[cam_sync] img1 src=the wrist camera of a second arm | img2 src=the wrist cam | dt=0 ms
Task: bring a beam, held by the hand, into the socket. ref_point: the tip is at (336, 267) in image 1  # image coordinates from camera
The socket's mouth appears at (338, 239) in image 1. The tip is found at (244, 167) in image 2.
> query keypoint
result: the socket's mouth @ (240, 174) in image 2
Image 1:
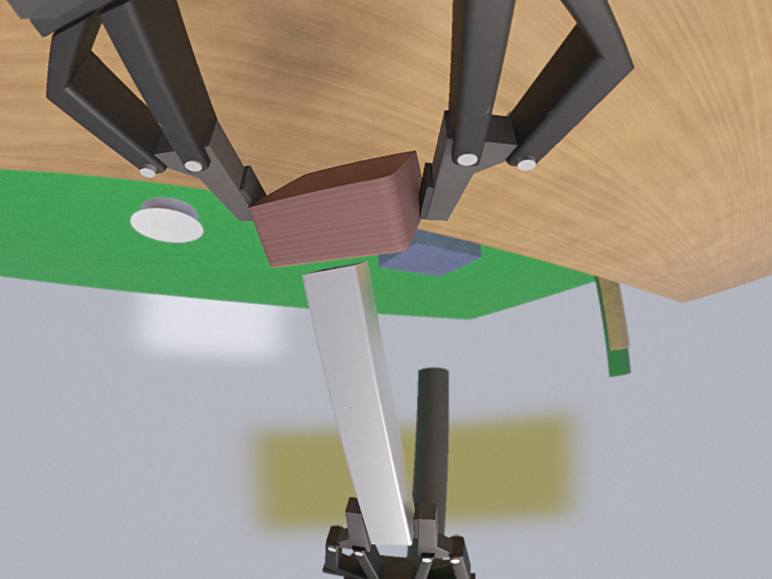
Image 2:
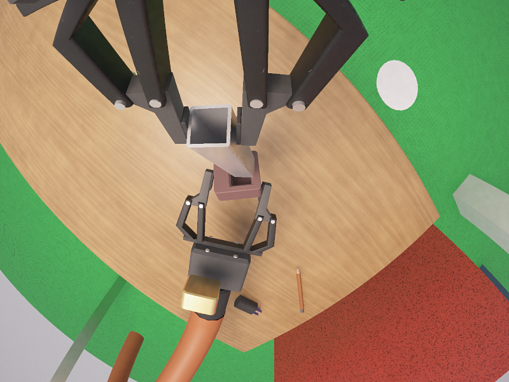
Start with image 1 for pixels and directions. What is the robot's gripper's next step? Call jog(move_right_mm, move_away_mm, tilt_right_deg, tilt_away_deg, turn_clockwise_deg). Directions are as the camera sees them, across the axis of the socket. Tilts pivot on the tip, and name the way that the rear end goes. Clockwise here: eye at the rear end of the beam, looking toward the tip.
jog(3.7, -4.2, 7, 20, -8)
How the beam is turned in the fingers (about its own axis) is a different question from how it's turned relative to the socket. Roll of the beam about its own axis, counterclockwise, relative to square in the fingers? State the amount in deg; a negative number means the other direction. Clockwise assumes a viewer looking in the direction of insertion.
0
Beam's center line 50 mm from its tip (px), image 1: (362, 393)
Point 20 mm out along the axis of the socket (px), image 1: (353, 289)
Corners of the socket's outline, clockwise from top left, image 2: (230, 167), (249, 164), (251, 182), (230, 184)
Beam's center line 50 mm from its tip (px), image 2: (236, 157)
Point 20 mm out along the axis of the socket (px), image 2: (237, 165)
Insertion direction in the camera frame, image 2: [0.08, 0.40, 0.91]
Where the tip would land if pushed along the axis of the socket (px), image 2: (245, 172)
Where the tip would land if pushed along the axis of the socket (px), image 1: (327, 239)
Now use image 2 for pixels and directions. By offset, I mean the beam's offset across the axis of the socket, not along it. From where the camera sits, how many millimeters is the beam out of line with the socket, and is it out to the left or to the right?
5.4 mm, to the right
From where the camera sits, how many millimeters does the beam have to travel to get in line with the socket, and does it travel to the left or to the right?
5.4 mm, to the left
